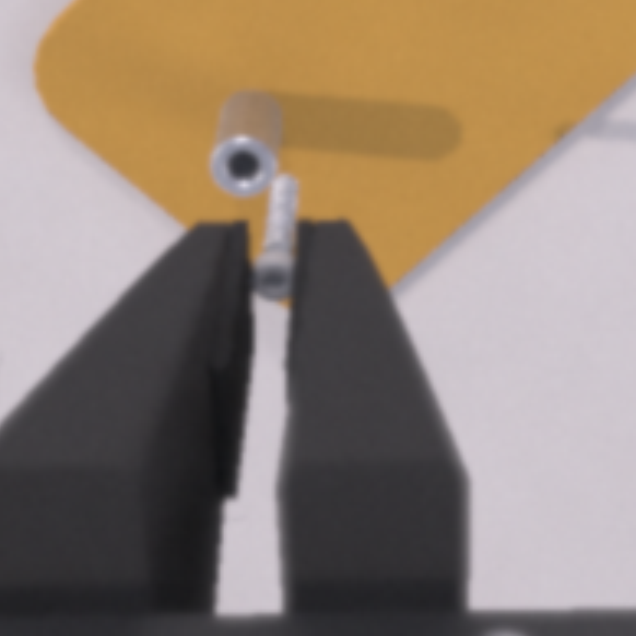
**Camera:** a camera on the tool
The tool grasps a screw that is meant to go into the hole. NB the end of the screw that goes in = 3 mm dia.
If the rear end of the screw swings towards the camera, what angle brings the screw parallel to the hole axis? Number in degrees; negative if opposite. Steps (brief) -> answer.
If it were straight, the screw would be seen about 27° from end-on
It's seen about 27° from end-on
Its rear end leans 27 - 27 = 0°
Final answer: 0
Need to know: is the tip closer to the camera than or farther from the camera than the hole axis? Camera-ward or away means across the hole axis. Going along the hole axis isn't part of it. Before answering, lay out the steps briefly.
Tip at (284, 186), hole at (243, 168)
Gap along the axis ≈ 6.6 mm
Pushed straight in, it lands at (287, 160)
Its miss has a component of 14.1 px closer to the camera
Scale that way ≈ 7.67 px/mm
Offset = 14.1 / 7.67 = 1.8 mm
Final answer: Closer
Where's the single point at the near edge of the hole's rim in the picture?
(245, 153)
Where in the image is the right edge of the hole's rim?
(260, 170)
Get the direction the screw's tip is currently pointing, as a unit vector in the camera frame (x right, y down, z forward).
[0.00, -0.40, 0.92]
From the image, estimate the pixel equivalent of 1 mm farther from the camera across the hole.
7.6
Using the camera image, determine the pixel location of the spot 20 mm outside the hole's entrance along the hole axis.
(229, 254)
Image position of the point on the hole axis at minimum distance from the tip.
(239, 194)
